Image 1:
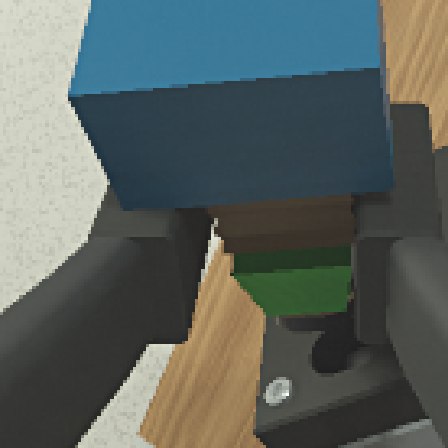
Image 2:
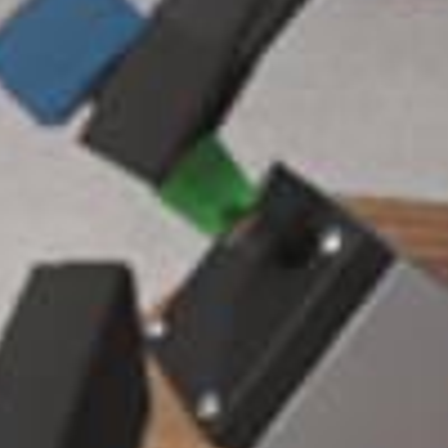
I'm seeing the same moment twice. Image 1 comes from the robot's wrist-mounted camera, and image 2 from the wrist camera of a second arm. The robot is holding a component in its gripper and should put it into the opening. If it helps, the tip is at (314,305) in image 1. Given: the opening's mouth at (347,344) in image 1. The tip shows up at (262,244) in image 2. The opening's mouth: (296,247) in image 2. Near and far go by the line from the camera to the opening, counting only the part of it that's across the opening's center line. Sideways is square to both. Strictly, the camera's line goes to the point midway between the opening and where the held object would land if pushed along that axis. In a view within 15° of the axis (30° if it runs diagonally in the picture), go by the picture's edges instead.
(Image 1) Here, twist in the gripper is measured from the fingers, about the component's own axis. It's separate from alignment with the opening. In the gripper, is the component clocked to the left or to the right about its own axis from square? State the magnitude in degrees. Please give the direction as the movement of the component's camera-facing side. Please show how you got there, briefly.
Across its tip, its midline runs from (274,309) to (354,302)
Square in the fingers, that would run from (274,308) to (354,303)
So it's rolled about 2° to the right
So: 2 degrees right
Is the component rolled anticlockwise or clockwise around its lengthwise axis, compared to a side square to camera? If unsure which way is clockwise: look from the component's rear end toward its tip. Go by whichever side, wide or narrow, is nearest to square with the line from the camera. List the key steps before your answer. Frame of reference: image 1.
Across its tip, its midline runs from (274,309) to (354,302)
Square to the camera, that would run from (275,316) to (353,295)
So it's rolled about 13° clockwise
So: clockwise
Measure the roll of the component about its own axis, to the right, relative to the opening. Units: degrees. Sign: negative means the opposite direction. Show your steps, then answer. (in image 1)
Across its tip, its midline runs from (274,309) to (354,302)
Matched to the opening, that would run from (274,310) to (354,301)
So it's rolled about 2° to the left
So: -2
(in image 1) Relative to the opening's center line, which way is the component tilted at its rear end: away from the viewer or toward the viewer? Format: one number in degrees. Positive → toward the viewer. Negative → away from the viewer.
21
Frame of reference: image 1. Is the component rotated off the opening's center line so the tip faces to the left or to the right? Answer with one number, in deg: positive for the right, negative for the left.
-14
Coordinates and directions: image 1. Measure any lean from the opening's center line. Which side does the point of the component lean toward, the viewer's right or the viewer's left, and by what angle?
The viewer's left, 14°
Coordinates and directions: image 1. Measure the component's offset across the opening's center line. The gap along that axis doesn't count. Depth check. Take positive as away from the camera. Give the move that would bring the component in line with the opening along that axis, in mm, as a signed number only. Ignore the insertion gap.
-4.0
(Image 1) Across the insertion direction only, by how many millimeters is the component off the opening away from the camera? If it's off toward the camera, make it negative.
+4.0 mm
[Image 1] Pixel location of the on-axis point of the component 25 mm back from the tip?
(290,214)
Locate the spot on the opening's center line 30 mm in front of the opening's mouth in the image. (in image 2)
(184,167)
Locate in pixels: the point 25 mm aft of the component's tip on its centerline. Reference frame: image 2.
(175,154)
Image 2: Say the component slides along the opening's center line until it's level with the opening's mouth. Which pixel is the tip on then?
(289,263)
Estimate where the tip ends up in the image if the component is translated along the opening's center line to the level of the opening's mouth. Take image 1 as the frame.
(337,331)
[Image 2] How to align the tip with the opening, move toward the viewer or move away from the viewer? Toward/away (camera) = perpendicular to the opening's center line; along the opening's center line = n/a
away
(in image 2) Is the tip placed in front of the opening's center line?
yes
